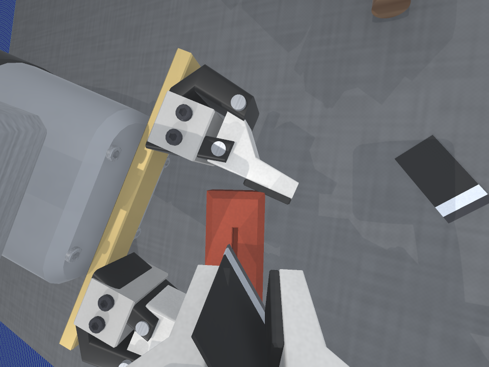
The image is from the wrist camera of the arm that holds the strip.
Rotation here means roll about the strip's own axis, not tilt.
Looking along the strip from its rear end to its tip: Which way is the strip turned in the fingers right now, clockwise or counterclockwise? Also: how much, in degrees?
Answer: counterclockwise, 32 deg

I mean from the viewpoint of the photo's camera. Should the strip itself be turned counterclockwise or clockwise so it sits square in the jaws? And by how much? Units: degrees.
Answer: clockwise, 32 deg
